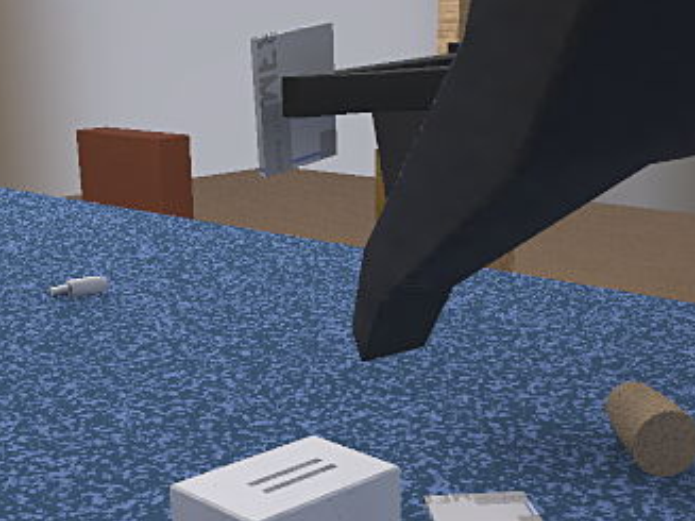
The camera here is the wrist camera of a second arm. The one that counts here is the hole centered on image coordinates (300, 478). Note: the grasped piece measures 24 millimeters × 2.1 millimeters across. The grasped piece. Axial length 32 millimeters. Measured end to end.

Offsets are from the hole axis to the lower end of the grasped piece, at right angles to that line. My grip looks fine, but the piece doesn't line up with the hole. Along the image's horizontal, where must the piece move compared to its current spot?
To the left of it.
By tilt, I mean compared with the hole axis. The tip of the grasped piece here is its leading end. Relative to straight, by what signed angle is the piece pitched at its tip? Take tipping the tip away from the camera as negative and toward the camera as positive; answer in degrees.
-9.9°
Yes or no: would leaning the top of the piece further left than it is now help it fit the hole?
no
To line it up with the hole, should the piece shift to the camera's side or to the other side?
the camera's side
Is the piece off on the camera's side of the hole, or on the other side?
the other side
